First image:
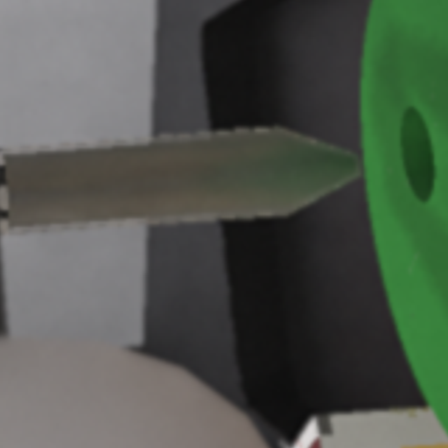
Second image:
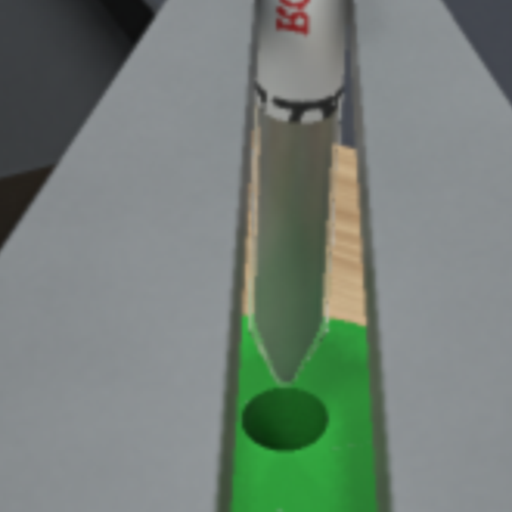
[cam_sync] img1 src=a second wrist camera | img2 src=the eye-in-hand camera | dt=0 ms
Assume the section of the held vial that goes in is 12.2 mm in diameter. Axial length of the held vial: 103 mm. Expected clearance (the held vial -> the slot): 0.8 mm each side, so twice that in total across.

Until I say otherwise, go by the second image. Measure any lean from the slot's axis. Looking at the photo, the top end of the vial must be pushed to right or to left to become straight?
left
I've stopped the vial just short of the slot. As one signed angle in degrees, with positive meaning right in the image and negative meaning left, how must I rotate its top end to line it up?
-2°
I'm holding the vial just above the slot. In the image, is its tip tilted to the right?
No
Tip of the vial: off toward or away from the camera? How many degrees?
Away, 3°
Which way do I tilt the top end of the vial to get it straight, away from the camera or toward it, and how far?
Away from the camera, 3 degrees
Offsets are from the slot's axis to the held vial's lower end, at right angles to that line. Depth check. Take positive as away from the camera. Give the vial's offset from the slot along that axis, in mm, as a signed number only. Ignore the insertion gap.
-1.9
